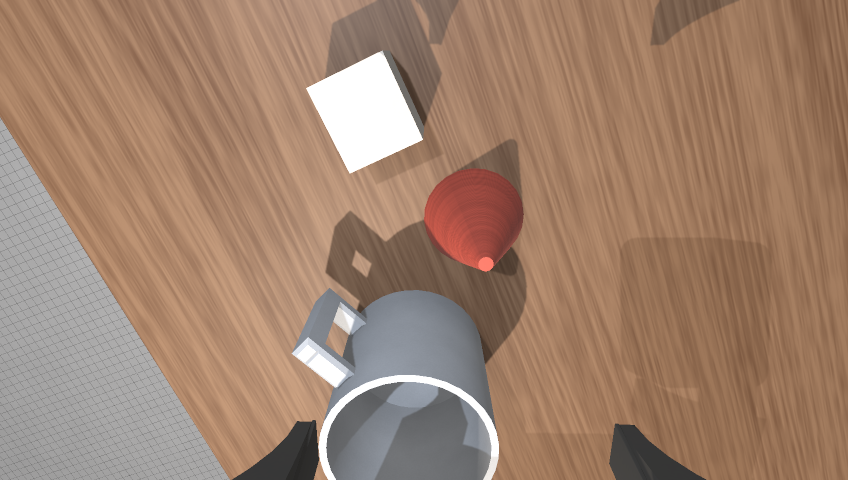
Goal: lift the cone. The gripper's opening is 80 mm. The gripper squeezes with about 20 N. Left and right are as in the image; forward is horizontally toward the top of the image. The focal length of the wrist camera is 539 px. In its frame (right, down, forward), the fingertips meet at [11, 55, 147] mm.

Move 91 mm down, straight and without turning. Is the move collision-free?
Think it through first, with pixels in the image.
Path of the gripper's tip: [464, 441] to [451, 297]
Height above the table: 171 mm to 80 mm
Nothing is in the way.
Answer: Yes

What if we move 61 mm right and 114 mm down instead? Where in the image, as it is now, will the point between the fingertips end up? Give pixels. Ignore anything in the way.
[580, 277]

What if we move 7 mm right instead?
[488, 442]

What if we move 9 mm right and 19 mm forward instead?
[499, 382]

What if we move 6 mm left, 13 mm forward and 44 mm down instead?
[440, 322]
